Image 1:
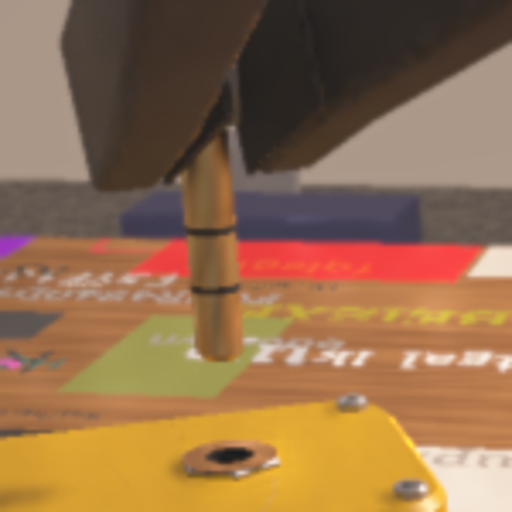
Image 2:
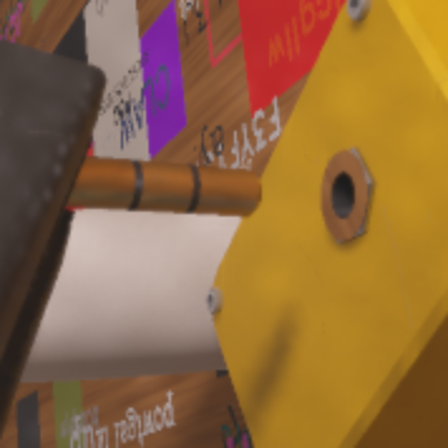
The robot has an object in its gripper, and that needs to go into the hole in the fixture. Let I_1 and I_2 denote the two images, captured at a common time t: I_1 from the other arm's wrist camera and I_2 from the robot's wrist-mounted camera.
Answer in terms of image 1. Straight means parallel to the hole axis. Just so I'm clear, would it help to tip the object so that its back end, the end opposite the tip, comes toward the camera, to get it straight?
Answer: Yes
